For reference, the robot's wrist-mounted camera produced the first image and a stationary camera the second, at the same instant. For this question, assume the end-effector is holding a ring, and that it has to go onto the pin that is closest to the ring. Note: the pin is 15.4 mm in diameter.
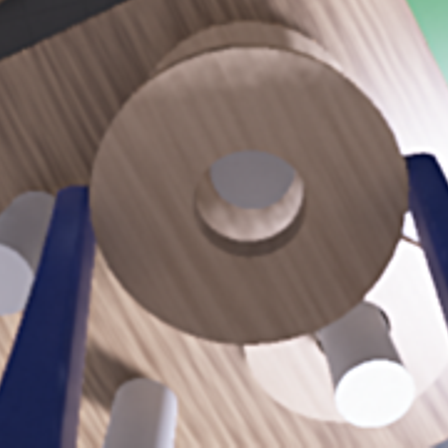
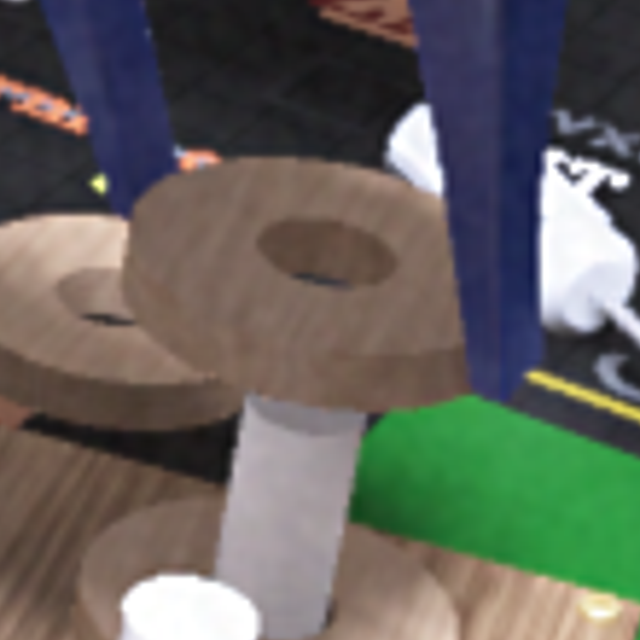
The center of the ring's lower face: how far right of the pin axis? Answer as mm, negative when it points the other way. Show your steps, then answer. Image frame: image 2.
Leading end at (316, 308), pin at (306, 403)
Gap along the axis ≈ 13.6 mm
Pushed straight on, it lands at (298, 400)
Its miss has a component of 7.9 px left
Scale that way ≈ 7.86 px/mm
Offset = 7.9 / 7.86 = 1.0 mm
So: -1.0

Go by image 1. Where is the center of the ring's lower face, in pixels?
(248, 190)

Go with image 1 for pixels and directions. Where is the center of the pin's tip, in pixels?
(252, 169)

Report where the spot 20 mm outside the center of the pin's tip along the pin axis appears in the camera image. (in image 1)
(256, 200)

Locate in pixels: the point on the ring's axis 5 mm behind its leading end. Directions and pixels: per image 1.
(249, 199)

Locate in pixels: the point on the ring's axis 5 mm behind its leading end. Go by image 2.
(322, 274)

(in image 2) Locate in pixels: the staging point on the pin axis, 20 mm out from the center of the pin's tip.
(332, 267)

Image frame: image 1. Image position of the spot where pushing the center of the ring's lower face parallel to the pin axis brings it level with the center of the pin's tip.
(246, 170)

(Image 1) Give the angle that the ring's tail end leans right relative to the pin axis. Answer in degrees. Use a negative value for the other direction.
0
